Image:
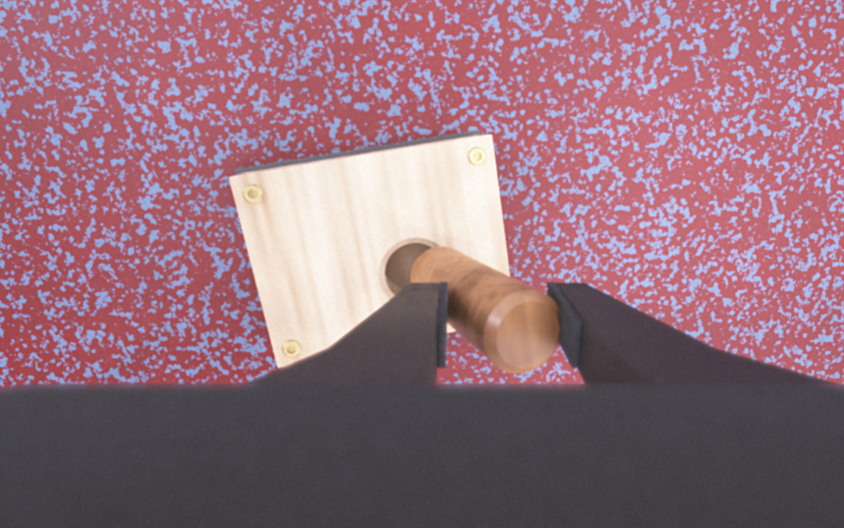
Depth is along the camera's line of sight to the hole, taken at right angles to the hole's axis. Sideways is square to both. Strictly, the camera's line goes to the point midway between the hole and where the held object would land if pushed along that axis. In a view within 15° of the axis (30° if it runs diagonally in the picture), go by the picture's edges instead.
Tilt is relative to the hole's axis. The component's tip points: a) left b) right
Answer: a
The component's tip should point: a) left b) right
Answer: b
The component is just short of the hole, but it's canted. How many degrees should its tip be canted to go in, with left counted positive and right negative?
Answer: -9.0°
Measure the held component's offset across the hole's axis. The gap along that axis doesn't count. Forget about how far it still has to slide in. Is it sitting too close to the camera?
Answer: No
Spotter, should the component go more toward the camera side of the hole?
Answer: Yes
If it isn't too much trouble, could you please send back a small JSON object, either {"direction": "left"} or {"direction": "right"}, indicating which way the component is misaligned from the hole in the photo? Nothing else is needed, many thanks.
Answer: {"direction": "right"}
